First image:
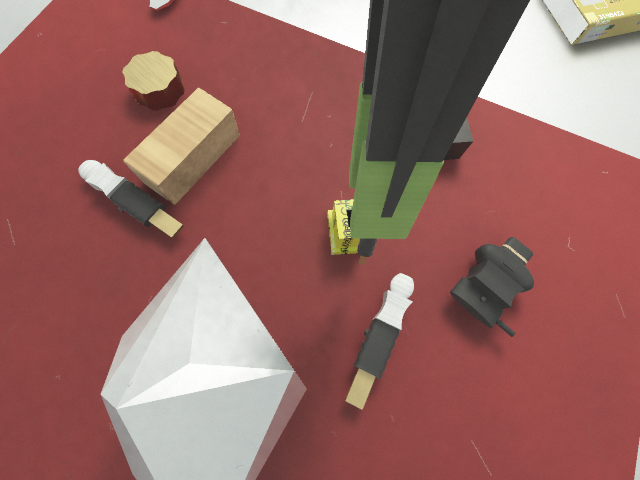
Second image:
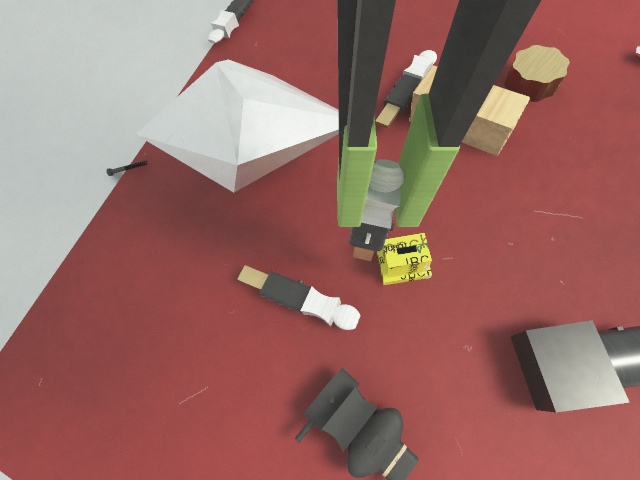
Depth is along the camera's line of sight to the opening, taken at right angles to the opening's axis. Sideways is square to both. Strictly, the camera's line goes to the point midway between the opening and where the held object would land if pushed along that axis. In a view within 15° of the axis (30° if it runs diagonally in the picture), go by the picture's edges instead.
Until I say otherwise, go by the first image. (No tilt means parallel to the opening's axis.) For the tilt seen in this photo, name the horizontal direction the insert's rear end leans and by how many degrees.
Left, 6°

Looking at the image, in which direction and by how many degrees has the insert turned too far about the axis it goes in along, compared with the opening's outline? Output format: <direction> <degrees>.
clockwise 21

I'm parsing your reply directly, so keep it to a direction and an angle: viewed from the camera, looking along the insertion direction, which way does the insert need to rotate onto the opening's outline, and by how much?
counterclockwise 21°

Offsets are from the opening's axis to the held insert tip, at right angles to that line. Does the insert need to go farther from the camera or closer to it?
Farther from the camera, by 17.0 mm.

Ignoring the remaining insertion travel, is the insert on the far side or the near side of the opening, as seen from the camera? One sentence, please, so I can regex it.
It is on the near side.

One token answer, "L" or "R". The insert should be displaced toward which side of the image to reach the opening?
L

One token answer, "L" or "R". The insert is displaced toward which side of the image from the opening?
R

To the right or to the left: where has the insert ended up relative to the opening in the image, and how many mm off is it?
To the right, 12.5 mm

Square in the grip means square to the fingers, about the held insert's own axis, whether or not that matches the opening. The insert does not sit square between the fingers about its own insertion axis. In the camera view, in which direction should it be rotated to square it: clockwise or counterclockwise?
Counterclockwise

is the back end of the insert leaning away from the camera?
yes

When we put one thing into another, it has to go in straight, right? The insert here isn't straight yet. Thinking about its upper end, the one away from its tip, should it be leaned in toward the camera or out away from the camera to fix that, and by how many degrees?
In toward the camera, 6 degrees.

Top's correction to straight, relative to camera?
6° toward the camera.
